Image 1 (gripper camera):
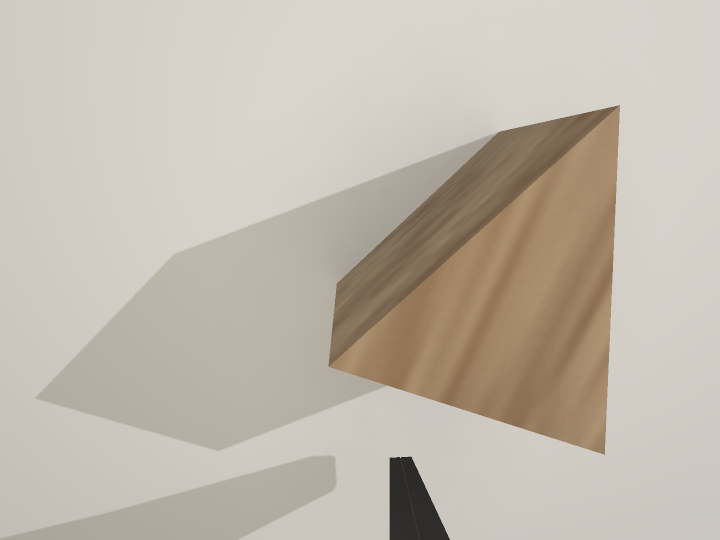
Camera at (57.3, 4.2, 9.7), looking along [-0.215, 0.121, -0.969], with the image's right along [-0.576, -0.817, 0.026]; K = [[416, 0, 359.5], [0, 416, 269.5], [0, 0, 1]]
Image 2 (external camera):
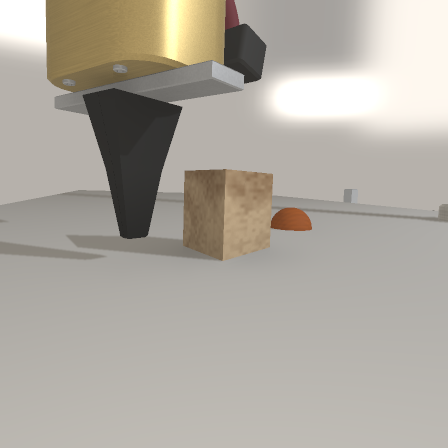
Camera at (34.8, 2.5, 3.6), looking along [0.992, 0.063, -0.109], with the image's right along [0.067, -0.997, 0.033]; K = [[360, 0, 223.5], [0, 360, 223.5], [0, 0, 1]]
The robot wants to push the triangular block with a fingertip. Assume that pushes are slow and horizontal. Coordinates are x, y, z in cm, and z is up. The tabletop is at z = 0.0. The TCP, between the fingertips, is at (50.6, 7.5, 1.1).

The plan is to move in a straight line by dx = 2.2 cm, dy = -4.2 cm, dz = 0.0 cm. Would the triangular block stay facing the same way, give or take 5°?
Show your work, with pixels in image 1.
The push goes from (400, 474) to (502, 313).
In image 1, it goes mostly up.
The center of mass is at (471, 280). Projected to the push's height, it's at (457, 267).
The push's line passes right of the center of mass.
Pushing up, right of the center of mass, turns it counterclockwise.
Answer: No.
